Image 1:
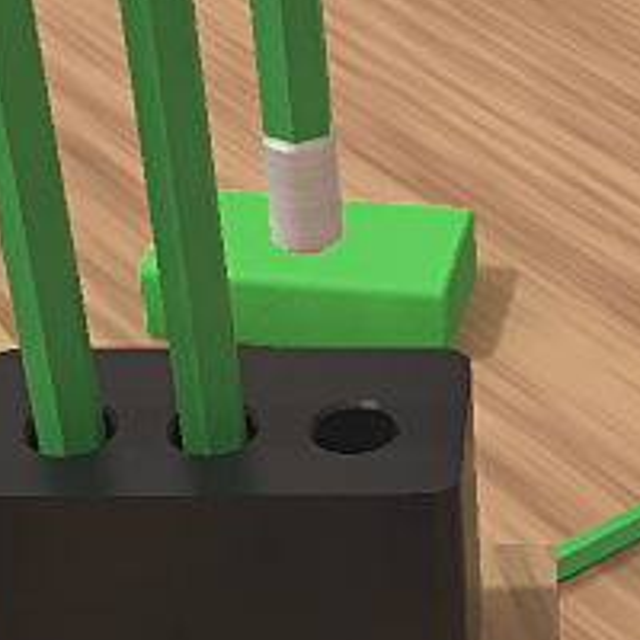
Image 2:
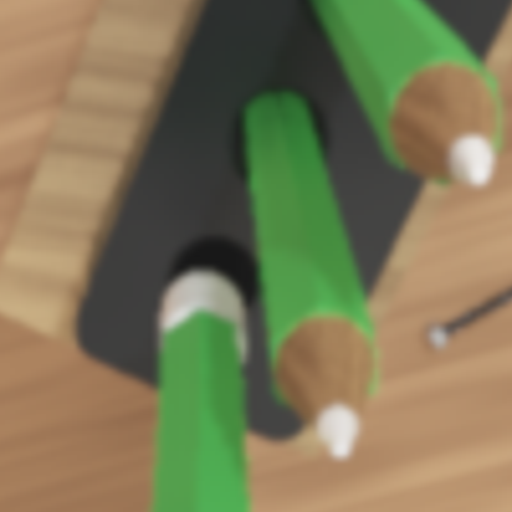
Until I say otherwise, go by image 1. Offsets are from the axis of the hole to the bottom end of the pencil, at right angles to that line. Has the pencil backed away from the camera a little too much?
No

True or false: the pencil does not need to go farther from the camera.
False

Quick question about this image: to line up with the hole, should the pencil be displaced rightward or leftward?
It should be displaced rightward.
